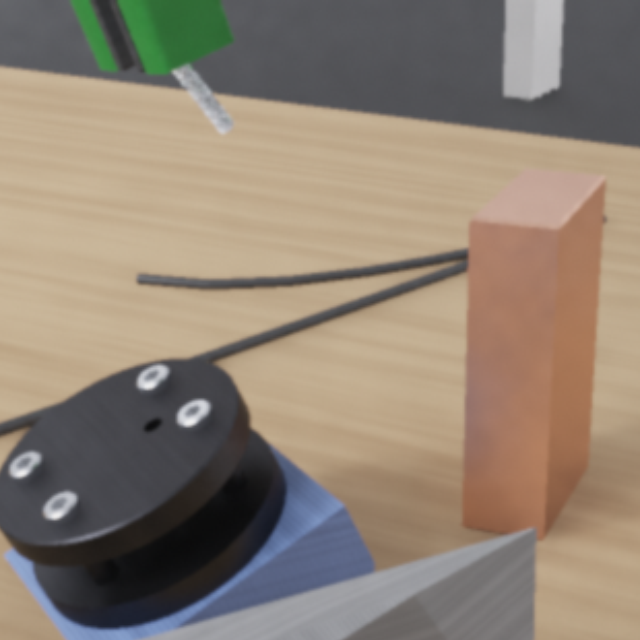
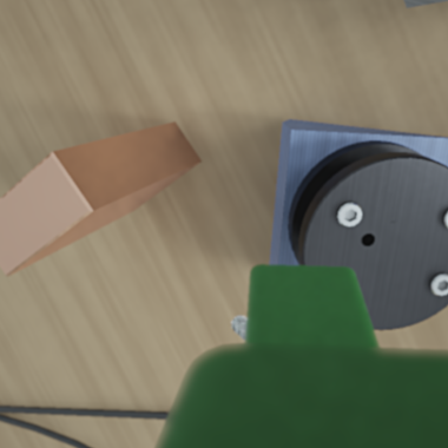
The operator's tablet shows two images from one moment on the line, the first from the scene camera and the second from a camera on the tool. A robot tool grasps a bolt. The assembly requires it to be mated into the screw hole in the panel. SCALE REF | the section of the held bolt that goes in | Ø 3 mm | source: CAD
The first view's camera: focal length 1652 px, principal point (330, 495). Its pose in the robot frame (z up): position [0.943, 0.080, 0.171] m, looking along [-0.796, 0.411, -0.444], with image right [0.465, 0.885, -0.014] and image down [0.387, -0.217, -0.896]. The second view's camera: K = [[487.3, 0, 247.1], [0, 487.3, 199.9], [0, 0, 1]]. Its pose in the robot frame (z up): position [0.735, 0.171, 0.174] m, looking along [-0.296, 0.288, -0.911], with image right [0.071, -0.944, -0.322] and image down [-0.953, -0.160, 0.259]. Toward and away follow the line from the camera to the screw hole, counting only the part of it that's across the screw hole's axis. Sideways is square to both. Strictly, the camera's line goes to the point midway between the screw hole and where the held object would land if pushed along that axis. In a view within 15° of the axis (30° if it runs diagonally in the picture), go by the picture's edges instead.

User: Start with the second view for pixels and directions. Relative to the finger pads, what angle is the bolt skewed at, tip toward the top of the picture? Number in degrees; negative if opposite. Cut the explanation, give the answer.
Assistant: -21
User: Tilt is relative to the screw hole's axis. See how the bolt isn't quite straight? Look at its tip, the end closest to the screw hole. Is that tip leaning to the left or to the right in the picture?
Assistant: Left
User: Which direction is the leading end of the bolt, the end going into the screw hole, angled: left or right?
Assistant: left
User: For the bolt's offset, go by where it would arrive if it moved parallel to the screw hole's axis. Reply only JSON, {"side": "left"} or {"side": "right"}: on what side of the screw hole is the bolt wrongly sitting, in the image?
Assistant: {"side": "left"}
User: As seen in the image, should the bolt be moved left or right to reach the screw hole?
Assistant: Right
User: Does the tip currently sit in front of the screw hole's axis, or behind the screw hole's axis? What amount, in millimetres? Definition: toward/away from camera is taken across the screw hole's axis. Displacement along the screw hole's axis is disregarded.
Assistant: 19 mm in front
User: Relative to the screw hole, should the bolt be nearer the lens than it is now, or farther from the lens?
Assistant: Farther
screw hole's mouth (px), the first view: (152, 425)
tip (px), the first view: (226, 126)
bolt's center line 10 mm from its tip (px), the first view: (197, 88)
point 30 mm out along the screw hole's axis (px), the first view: (72, 291)
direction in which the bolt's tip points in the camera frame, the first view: [0.43, 0.45, 0.78]
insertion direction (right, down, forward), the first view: [0.38, 0.72, 0.58]
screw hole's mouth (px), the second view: (368, 239)
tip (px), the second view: (239, 323)
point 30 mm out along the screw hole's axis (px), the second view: (419, 297)
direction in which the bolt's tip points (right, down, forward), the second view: [-0.35, -0.05, 0.94]
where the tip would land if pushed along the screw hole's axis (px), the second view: (225, 238)
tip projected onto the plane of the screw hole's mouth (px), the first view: (317, 309)
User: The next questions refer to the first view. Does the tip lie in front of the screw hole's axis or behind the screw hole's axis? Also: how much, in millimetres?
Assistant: 8 mm behind
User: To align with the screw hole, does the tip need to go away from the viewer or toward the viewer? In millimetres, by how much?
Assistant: 8 mm toward
